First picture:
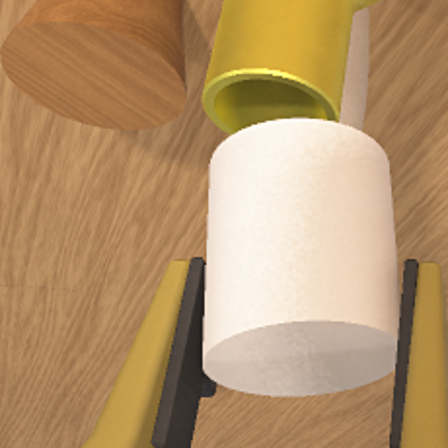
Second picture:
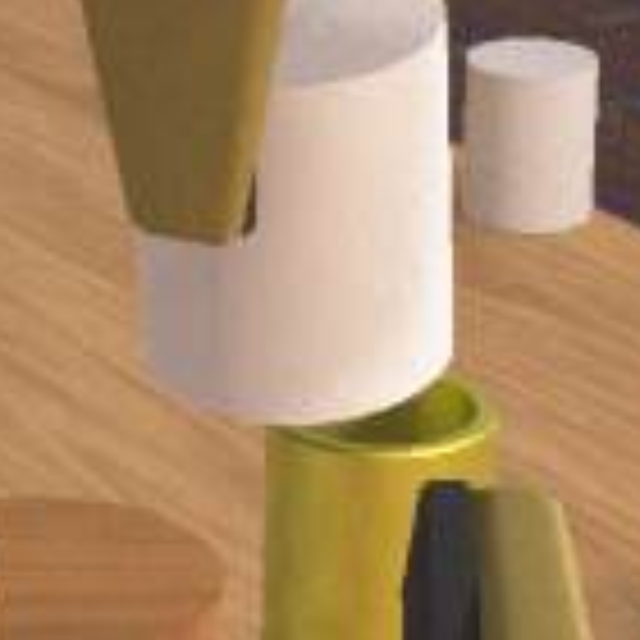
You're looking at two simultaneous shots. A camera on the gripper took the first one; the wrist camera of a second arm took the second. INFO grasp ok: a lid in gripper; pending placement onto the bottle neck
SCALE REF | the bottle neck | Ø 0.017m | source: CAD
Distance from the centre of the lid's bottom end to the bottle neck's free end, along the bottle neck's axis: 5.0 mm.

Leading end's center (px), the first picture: (301, 169)
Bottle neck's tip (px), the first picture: (271, 113)
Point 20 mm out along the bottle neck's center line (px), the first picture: (245, 254)
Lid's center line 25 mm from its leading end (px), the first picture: (305, 350)
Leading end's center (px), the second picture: (299, 346)
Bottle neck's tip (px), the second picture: (381, 406)
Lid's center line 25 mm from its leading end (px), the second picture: (283, 35)
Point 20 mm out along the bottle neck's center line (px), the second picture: (388, 148)
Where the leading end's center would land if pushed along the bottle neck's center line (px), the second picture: (297, 410)
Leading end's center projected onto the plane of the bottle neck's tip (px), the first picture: (306, 137)

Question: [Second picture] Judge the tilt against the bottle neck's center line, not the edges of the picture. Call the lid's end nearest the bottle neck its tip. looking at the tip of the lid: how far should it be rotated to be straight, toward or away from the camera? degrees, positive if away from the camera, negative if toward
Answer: -8°

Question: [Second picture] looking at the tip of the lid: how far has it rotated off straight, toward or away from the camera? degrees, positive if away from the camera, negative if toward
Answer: +8°

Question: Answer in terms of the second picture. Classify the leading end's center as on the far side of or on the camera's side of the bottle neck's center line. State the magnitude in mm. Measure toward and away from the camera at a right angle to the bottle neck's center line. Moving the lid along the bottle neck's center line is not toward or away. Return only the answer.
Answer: Camera's side, 1 mm

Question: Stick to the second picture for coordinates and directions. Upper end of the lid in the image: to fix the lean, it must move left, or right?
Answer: right
